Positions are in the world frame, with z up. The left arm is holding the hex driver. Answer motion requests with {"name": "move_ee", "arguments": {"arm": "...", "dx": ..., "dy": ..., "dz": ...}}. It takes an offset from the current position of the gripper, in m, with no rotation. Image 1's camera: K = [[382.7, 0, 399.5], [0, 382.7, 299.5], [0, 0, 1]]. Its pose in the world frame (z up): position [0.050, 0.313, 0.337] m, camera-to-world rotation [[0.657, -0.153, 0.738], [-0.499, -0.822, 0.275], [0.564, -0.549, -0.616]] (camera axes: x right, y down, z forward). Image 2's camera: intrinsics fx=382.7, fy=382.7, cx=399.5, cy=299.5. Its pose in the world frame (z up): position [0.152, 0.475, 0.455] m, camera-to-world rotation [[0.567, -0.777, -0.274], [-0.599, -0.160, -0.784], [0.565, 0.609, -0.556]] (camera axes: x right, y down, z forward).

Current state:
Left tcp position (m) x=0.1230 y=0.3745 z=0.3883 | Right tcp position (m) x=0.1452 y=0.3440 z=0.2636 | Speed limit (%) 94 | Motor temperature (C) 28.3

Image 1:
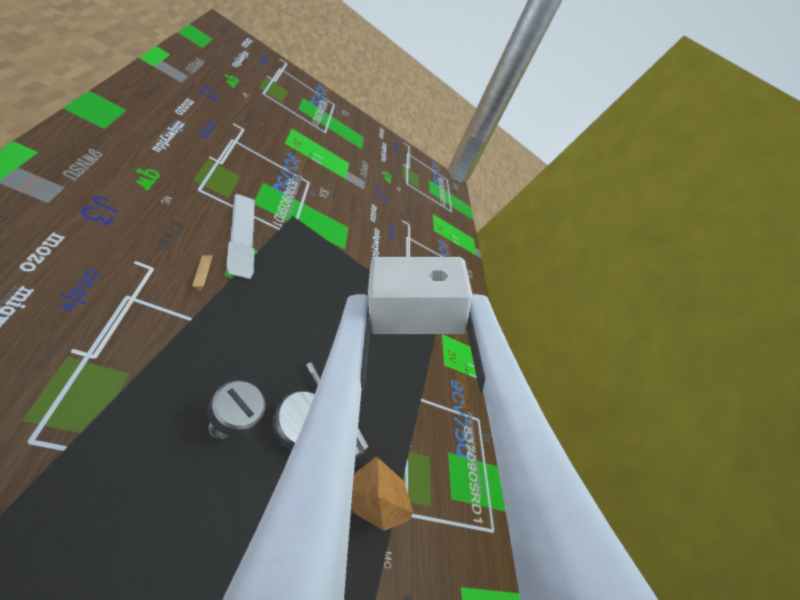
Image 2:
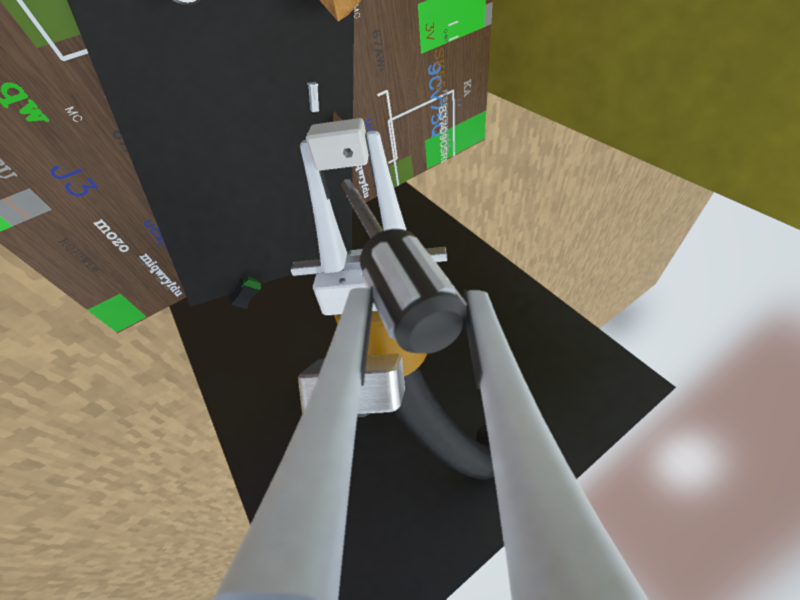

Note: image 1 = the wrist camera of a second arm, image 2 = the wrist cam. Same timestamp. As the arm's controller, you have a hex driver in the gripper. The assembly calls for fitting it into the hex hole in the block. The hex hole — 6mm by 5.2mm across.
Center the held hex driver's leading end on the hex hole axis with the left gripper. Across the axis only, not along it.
{"name": "move_ee", "arguments": {"arm": "left", "dx": -0.0003, "dy": 0.0025, "dz": -0.0015}}
